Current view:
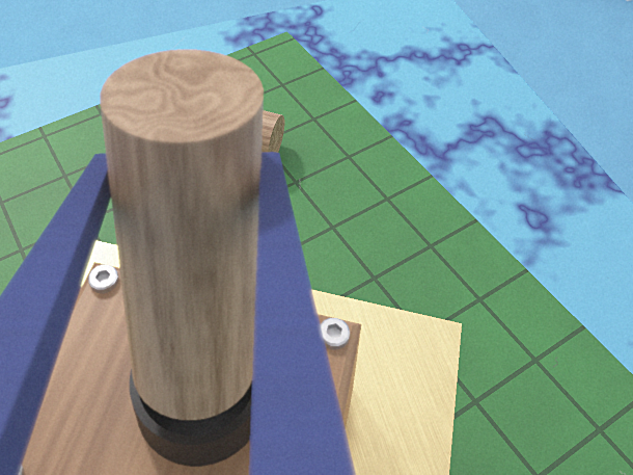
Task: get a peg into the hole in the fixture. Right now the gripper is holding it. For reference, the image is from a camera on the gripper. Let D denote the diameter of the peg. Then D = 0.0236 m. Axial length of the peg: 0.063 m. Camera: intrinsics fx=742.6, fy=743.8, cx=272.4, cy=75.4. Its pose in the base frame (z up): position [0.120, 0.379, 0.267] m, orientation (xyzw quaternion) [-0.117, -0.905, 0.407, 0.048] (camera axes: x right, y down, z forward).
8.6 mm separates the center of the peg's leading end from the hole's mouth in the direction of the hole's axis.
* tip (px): x=194, y=362
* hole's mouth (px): x=197, y=375
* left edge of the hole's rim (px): x=137, y=388
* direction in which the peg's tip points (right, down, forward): [-0.03, 0.83, 0.55]
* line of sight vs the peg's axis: 36°
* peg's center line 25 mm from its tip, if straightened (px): x=182, y=290
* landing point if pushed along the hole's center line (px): x=197, y=383

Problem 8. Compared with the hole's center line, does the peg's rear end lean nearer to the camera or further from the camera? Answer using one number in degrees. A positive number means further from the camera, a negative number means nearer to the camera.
7

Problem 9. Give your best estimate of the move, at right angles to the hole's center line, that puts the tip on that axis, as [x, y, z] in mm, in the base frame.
[-0.2, -1.8, 0.0]

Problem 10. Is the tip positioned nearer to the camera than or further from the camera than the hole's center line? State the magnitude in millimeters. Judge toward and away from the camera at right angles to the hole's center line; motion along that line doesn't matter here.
1.8 mm nearer

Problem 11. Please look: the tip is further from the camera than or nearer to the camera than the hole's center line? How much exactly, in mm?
1.8 mm nearer

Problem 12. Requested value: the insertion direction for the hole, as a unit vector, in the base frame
[0.00, 0.00, -1.00]
